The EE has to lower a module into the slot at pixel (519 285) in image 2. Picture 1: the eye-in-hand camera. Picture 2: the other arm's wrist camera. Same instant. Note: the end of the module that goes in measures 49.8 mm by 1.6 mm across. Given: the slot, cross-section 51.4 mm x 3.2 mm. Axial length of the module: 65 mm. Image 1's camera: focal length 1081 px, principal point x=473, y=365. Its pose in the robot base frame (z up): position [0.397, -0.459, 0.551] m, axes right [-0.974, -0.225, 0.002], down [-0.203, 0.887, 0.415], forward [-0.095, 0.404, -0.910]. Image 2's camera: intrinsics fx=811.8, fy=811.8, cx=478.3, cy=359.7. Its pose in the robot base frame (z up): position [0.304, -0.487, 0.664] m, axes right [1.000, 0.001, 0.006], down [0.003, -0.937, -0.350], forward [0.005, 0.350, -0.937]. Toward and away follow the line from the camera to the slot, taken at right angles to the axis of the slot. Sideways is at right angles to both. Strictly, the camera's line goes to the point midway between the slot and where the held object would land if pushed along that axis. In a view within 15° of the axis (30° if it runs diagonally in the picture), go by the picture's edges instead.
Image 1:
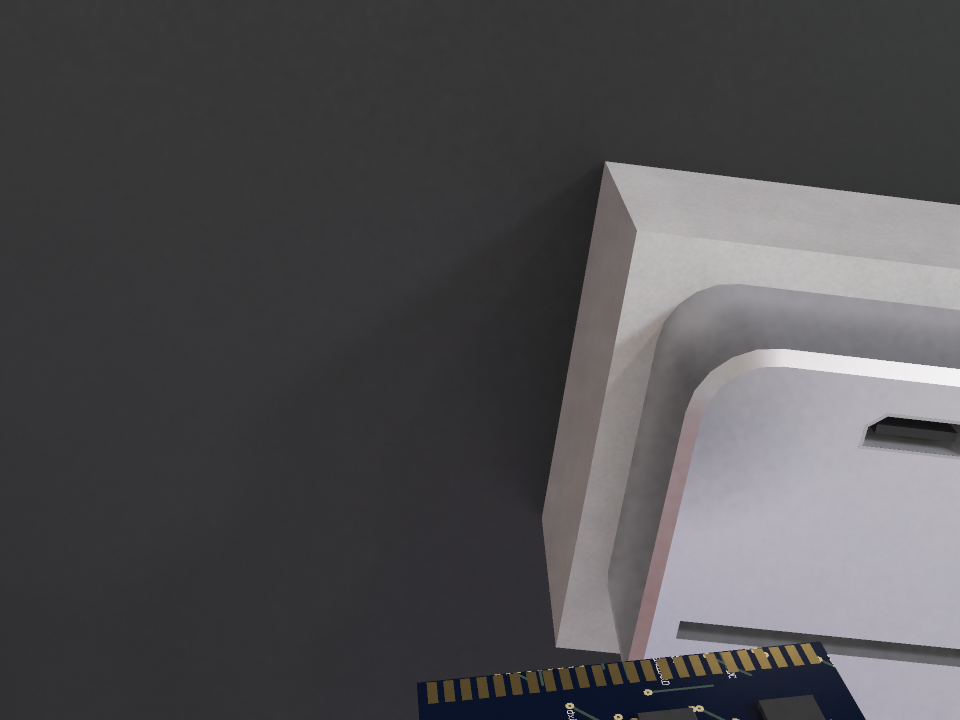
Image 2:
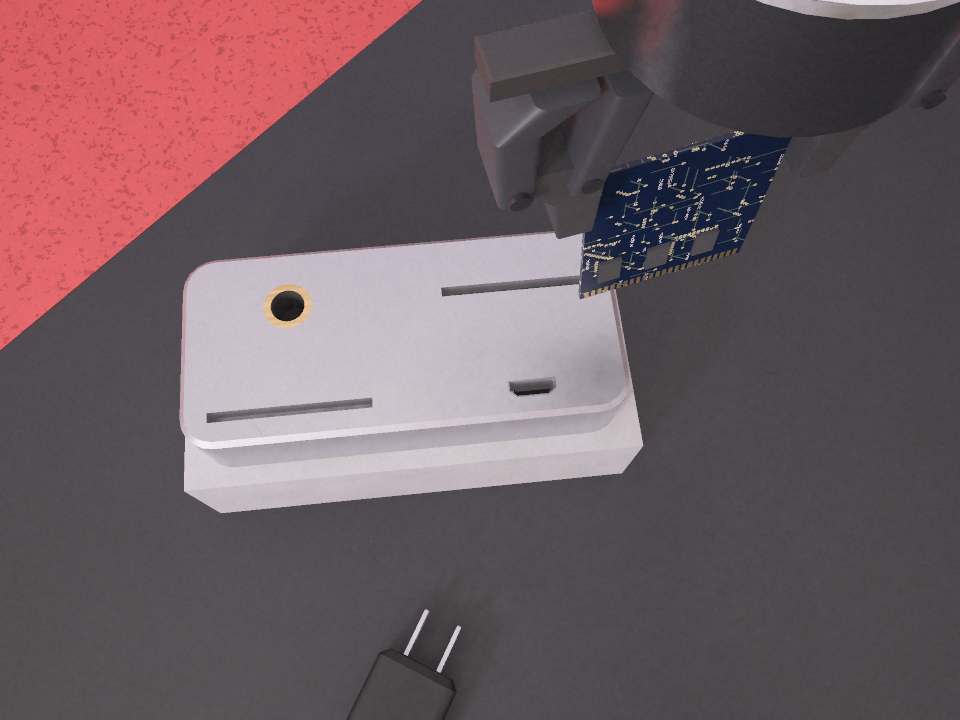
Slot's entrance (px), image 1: x=847, y=646
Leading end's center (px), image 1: x=620, y=665
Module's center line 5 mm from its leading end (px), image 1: x=629, y=694
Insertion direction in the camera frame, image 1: [0.00, -0.42, 0.91]
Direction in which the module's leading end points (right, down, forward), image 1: [-0.09, -0.42, 0.90]
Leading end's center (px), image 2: x=658, y=273
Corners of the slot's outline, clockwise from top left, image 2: x=441, y=287, x=595, y=273, x=596, y=282, x=441, y=296
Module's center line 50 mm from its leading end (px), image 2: x=683, y=183
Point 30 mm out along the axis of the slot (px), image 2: x=524, y=240
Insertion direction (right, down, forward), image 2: [-0.01, 0.35, 0.94]
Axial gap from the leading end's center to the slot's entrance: 23.8 mm
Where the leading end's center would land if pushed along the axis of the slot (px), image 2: x=642, y=306
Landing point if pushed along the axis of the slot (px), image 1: x=599, y=553
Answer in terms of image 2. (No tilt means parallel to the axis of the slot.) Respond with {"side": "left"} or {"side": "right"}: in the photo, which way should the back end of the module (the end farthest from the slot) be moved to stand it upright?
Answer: {"side": "right"}
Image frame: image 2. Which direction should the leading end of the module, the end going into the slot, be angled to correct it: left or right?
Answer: left
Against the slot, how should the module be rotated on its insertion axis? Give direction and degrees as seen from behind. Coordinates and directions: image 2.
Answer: Clockwise 10°
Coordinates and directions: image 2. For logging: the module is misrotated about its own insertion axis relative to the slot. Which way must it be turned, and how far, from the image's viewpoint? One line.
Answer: clockwise 10 degrees
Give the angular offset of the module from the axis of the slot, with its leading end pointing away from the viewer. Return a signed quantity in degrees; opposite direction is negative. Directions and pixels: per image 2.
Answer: 2
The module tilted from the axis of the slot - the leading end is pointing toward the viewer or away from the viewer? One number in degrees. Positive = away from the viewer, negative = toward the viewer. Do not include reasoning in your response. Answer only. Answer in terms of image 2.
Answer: 2
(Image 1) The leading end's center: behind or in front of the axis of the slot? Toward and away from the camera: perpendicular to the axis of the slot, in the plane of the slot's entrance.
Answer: In front
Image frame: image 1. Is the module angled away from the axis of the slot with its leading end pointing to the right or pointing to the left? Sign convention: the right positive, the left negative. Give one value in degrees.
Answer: -5
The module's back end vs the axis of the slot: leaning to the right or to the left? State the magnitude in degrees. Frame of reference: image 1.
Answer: Right, 5°
